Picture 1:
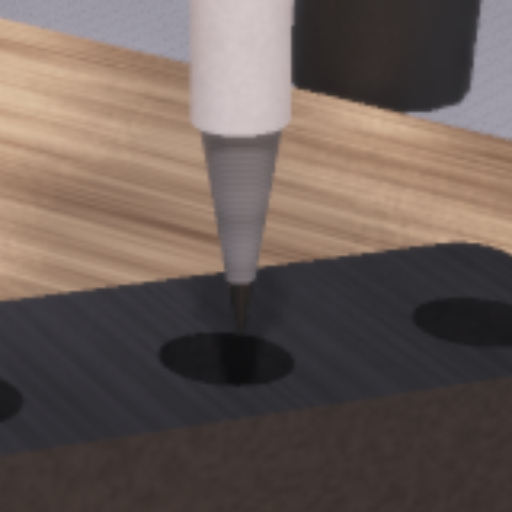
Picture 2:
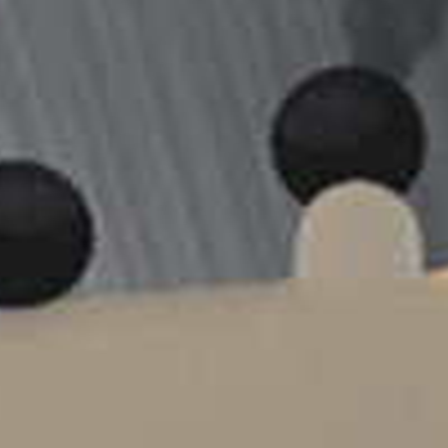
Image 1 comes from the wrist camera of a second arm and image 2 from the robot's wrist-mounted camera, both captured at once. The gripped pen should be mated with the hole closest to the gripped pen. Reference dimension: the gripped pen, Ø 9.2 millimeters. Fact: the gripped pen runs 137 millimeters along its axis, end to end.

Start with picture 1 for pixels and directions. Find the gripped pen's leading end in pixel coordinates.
(240, 329)
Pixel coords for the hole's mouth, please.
(226, 358)
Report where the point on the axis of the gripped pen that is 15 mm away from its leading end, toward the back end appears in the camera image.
(240, 180)
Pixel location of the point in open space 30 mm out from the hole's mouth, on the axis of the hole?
(252, 58)
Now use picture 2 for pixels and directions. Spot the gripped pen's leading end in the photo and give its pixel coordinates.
(358, 182)
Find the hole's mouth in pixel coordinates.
(348, 142)
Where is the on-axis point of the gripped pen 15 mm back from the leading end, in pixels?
(358, 224)
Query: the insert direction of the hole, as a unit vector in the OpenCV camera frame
[-0.08, -0.27, 0.96]
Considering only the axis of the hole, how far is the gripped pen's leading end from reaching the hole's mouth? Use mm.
4.1 mm
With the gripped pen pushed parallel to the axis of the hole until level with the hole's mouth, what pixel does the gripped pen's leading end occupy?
(354, 171)
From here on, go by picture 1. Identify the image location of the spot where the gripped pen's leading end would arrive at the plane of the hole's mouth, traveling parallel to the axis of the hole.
(237, 368)
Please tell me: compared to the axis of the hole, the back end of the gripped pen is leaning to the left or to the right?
left
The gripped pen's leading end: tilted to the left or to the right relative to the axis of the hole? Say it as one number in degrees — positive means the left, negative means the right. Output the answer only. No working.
-5
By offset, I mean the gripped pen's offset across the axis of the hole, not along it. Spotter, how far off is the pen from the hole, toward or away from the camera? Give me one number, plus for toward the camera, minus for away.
+2.3 mm
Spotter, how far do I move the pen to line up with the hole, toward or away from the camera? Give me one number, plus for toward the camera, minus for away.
-2.3 mm
